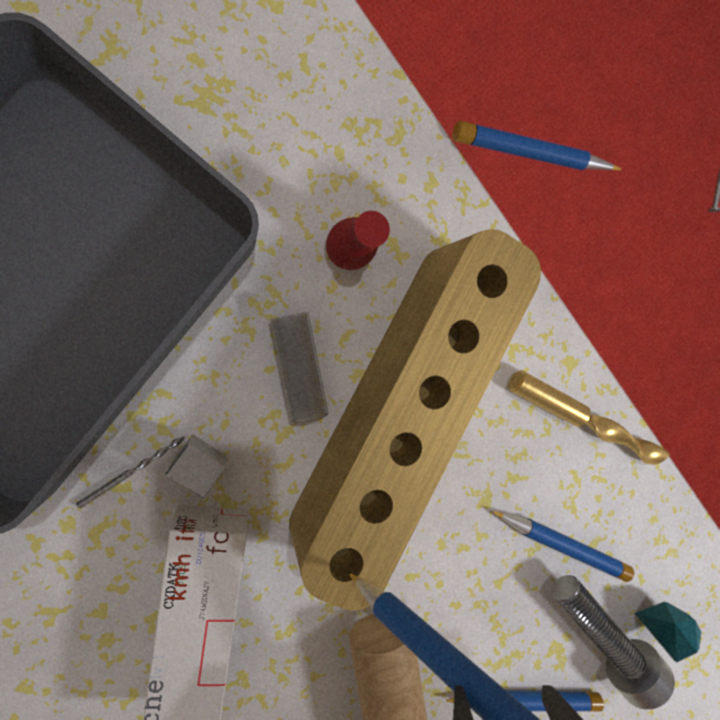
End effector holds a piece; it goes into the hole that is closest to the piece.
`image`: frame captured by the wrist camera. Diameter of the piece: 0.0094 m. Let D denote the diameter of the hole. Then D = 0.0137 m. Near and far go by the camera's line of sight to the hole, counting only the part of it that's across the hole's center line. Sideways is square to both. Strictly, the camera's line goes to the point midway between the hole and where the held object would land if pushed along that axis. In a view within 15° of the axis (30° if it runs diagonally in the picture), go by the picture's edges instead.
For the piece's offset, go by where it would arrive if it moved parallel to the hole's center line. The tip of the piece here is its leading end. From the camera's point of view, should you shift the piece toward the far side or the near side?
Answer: The near side

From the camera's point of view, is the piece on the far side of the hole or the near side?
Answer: The far side

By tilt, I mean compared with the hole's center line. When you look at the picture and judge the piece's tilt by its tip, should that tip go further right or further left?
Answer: The tip should go further right.

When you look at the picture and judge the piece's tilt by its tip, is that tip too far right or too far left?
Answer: The tip is too far left.

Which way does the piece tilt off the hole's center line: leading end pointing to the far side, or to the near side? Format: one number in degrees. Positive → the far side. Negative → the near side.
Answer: -11.1
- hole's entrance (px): [346, 564]
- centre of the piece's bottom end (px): [350, 574]
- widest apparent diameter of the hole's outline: 36 px
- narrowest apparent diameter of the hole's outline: 32 px
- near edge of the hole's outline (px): [339, 549]
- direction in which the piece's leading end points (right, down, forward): [-0.54, -0.12, 0.84]
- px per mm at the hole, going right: 2.6
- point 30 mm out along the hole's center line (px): [364, 605]
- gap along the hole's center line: 5.3 mm
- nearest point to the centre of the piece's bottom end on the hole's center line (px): [349, 571]
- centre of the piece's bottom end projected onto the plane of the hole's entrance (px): [348, 568]
